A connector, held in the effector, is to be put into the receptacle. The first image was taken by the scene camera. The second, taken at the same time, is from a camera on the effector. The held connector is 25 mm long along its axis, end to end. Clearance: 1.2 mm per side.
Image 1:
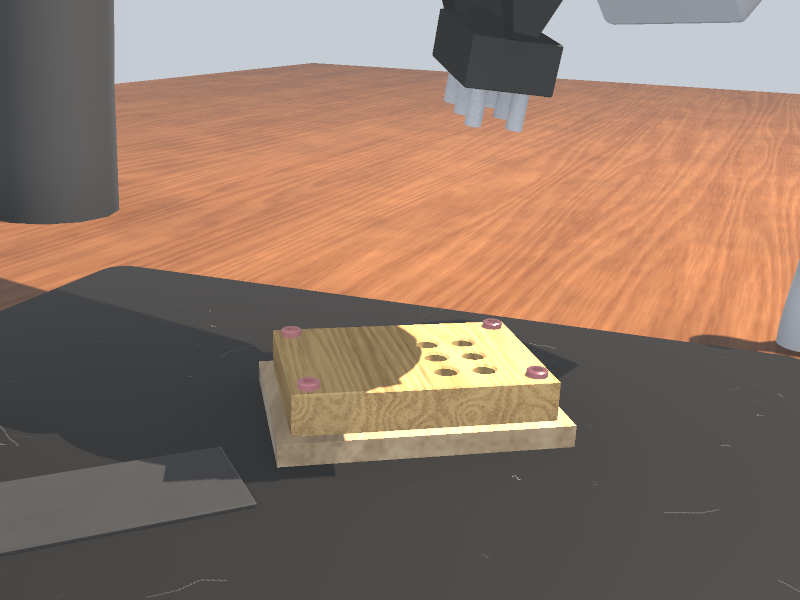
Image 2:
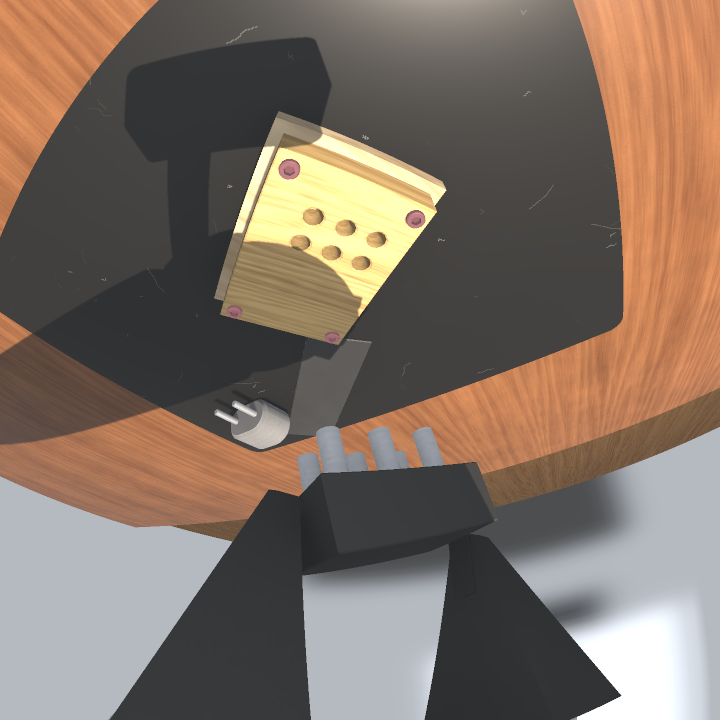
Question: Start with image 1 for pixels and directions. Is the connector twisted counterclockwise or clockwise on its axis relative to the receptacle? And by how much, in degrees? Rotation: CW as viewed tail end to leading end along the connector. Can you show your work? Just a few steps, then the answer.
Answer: Across its leading end, its midline runs from (456, 112) to (506, 117)
Matched to the receptacle, that would run from (456, 112) to (506, 117)
So it's rolled about 0°
Answer: 0°
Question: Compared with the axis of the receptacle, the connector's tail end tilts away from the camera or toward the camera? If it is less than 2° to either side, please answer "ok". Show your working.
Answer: If it were straight, the connector would be seen about 84° from end-on
It's seen about 77° from end-on
Its tail end leans 84 - 77 = 7° toward the camera, so its leading end points away from the camera
Answer: Toward
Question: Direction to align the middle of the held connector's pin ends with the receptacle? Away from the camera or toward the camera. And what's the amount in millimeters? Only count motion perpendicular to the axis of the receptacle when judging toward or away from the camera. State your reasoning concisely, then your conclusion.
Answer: Image 1: leading end at (481, 115), receptacle at (454, 355)
Image 2: leading end at (365, 444), receptacle at (338, 242)
Let g be the gap along the axis, d the offset away from image 1's camera, and s the offset to the right in image 1
s ≈ 4.0 mm
In image 1 it looks 69.7 mm out along the axis: 0.94 g + 0.35 d = 69.7
In image 2 it looks 44.1 mm out along the axis: 0.6 g - 0.55 d - 0.59 s = 44.1
Solving: g = 75.1 mm, d = -2.5 mm
Answer: Away, 2.5 mm
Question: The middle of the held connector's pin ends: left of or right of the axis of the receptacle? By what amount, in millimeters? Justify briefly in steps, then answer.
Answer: Leading end at (481, 115), receptacle at (454, 355)
Gap along the axis ≈ 75.5 mm
Pushed straight in, it lands at (466, 359)
Its miss has a component of 12.8 px right
Scale that way ≈ 3.2 px/mm
Offset = 12.8 / 3.2 = 4.0 mm
Answer: Right, 4.0 mm
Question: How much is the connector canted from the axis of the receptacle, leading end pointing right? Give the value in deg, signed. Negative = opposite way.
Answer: -8
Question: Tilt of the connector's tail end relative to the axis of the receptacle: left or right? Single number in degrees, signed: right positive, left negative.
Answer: 8
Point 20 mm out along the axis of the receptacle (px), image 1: (457, 295)
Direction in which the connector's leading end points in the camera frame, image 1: [-0.16, 0.89, 0.42]
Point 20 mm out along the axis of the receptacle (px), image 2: (339, 280)
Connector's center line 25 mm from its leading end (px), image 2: (395, 551)
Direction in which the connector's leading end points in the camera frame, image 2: [-0.24, -0.78, 0.58]
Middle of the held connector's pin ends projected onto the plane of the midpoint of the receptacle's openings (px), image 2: (351, 239)
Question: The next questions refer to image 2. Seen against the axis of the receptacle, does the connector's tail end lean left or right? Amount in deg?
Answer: Right, 10°
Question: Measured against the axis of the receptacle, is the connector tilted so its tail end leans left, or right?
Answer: Right
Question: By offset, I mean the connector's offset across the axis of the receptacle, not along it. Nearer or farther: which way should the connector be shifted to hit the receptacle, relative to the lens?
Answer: Farther
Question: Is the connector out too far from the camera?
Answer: No
